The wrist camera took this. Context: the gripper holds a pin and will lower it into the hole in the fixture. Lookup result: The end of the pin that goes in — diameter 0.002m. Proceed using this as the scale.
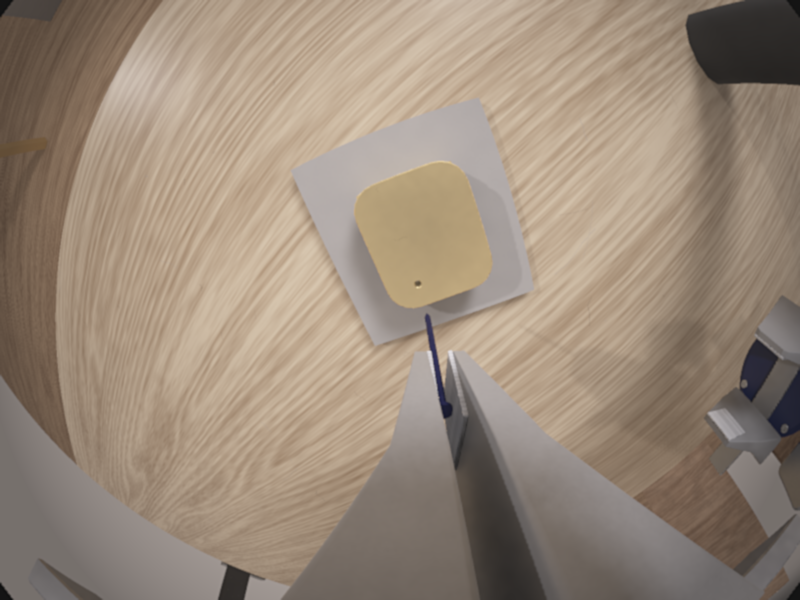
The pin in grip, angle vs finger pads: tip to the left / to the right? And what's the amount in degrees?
0°

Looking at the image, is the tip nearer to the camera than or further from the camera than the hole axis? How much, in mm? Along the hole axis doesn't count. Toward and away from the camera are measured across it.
3.2 mm further

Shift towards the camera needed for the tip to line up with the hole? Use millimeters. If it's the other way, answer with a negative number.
3.2

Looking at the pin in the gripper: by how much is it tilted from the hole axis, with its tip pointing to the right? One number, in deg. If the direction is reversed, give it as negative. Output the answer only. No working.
0

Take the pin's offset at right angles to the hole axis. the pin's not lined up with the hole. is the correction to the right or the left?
to the left

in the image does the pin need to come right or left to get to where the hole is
left

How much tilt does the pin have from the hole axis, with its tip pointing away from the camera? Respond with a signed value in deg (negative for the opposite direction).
1
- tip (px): (426, 313)
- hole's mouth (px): (417, 284)
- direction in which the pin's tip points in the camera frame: [0.00, -0.41, 0.91]
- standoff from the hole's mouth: 20.1 mm
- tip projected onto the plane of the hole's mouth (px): (422, 290)
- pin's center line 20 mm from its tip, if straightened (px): (432, 345)
